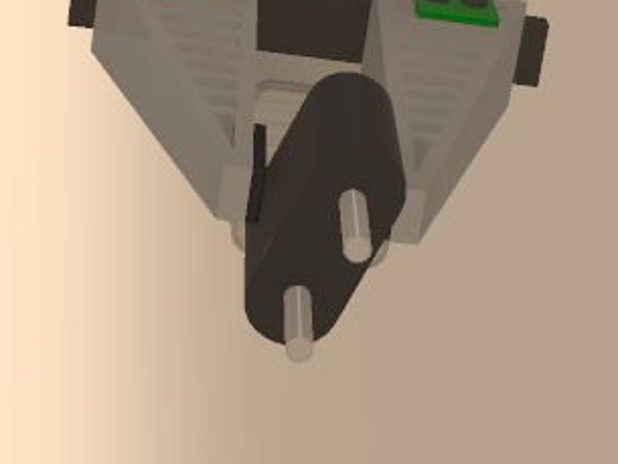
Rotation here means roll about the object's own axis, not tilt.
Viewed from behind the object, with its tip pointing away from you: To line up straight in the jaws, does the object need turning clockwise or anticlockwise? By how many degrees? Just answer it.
20° clockwise
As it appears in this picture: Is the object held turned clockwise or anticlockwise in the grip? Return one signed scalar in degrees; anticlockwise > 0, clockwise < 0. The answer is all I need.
-20
